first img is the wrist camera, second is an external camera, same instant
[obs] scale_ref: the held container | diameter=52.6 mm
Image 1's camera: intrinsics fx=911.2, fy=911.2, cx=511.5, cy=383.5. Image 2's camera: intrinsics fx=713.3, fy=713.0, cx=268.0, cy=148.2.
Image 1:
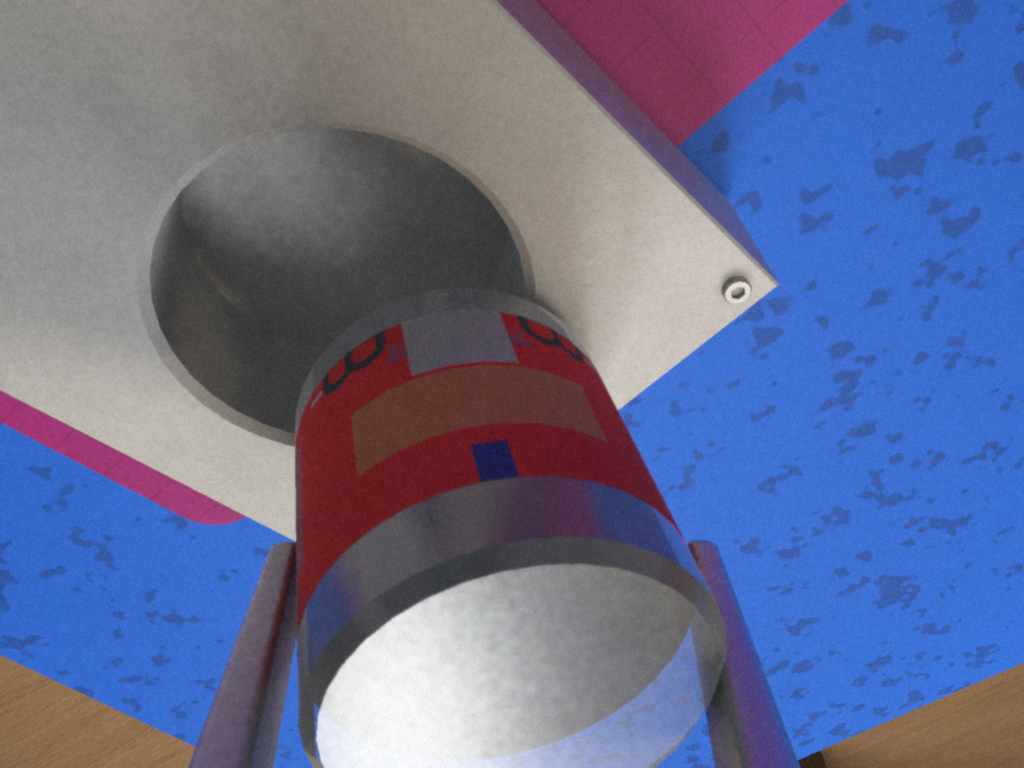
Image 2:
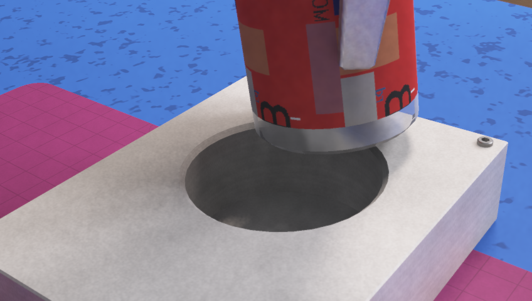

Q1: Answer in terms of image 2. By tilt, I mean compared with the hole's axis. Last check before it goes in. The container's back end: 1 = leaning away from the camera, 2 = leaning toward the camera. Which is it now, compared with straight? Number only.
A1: 1
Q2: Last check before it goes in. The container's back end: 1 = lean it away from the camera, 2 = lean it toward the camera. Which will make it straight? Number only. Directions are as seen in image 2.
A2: 2
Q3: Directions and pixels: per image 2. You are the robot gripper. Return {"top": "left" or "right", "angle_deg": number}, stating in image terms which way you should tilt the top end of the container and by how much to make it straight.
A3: {"top": "right", "angle_deg": 6}
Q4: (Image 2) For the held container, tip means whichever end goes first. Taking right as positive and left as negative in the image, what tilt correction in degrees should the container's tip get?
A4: -6°
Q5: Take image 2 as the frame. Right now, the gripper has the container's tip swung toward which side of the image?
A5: Right
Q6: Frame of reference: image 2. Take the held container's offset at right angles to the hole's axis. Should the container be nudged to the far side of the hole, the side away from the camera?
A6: No
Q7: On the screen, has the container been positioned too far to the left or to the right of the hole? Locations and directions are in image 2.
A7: It has been positioned too far to the right.
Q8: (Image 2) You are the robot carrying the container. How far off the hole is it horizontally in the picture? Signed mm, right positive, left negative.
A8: +16.7 mm
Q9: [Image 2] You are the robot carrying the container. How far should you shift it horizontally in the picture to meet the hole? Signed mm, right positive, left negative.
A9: -16.7 mm
